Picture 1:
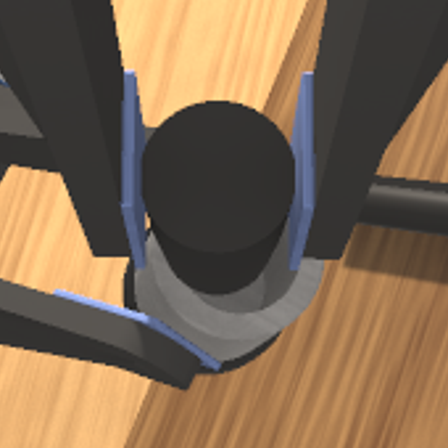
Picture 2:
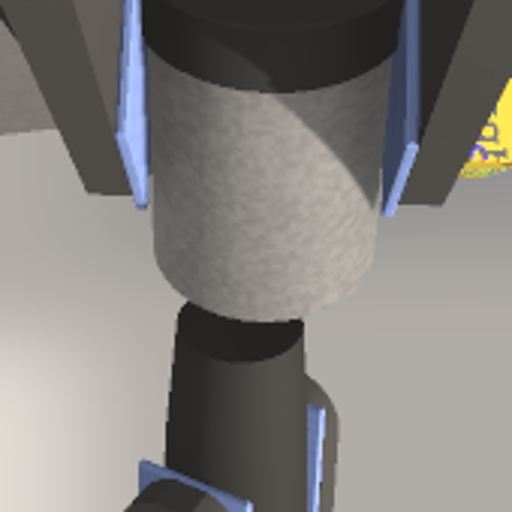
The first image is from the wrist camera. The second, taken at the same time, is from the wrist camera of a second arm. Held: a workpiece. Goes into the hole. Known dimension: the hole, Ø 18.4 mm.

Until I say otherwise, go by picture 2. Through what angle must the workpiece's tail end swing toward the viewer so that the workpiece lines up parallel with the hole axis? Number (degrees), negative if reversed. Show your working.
Tip at (240, 322)
20 mm back along its center line: (236, 448)
If it were straight, that would be at (238, 431)
The difference has a component of 17.8 px toward the viewer
At about 6.23 px/mm, that's 17.8 / 6.23 = 2.9 mm
Its tail end leans asin(2.9 / 20) = 8° that way, so its tip points away from the viewer
=> -8
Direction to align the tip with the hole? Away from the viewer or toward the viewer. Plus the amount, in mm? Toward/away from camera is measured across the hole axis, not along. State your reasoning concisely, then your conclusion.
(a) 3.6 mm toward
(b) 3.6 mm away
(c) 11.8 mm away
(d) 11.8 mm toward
Picture 2: tip at (240, 322), hole at (263, 243)
Picture 1: tip at (217, 242), hole at (239, 251)
Let g be the gap along the axis, d the offset away from picture 2's camera, and s the offset to the right in picture 2
s ≈ -2.5 mm
In picture 2 it looks 9.4 mm out along the axis: 0.72 g - 0.69 d - 0.01 s = 9.4
In picture 1 it looks -3.1 mm across the axis (right is positive): 0.98 d - 0.19 s = -3.1
Solving: g = 9.5 mm, d = -3.6 mm
=> b
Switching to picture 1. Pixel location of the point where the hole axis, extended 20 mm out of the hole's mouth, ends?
(261, 225)
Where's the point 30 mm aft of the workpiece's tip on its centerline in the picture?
(218, 181)
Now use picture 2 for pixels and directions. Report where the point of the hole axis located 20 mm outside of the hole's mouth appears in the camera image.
(260, 359)
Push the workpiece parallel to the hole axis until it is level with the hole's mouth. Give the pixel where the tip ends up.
(241, 265)
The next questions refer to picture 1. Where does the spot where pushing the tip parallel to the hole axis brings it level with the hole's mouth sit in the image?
(209, 253)
